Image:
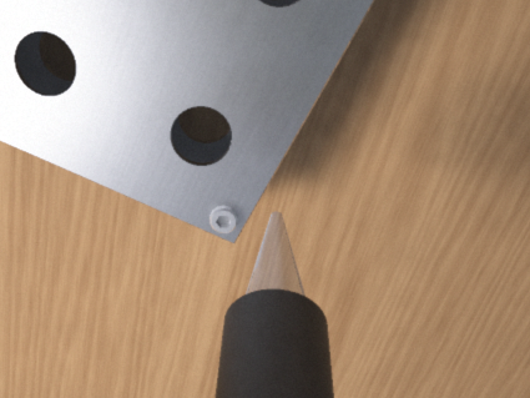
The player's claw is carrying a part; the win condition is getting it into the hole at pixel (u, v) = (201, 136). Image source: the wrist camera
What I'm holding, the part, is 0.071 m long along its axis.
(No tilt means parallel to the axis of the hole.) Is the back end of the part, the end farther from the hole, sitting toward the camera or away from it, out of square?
Away from it
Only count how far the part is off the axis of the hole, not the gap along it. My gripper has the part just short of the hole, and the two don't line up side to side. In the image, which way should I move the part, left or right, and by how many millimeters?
Left, 16.5 mm
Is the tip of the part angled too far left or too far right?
Too far right
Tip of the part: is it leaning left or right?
Right.
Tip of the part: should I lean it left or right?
Left.
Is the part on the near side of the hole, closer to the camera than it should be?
No
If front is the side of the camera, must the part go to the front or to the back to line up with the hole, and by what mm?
To the front, 10.8 mm.
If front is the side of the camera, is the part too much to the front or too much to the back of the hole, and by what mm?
Too much to the back, 10.8 mm.
